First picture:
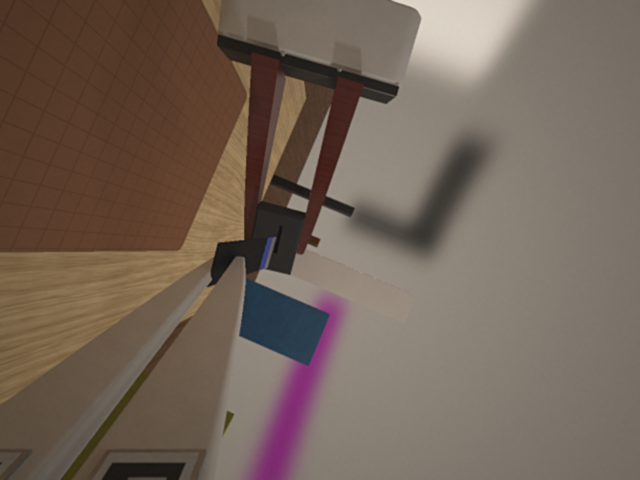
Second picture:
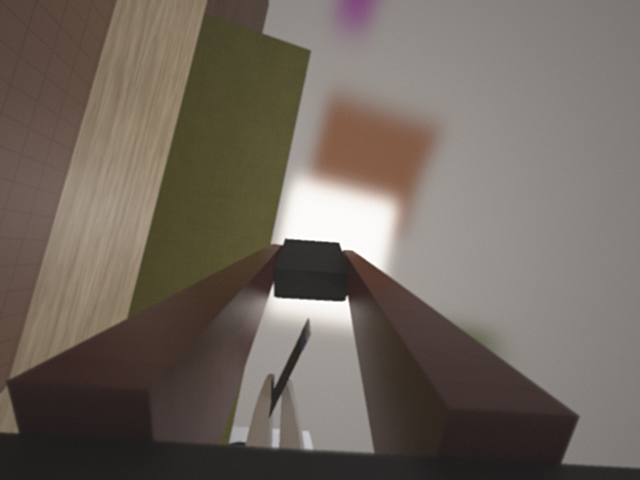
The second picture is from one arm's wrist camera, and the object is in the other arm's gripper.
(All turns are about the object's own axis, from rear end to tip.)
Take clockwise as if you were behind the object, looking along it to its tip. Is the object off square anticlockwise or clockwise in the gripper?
Clockwise

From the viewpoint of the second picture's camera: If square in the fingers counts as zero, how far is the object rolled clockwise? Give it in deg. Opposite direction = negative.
-18

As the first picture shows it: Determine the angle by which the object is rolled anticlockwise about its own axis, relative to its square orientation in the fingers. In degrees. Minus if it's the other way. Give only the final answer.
-18
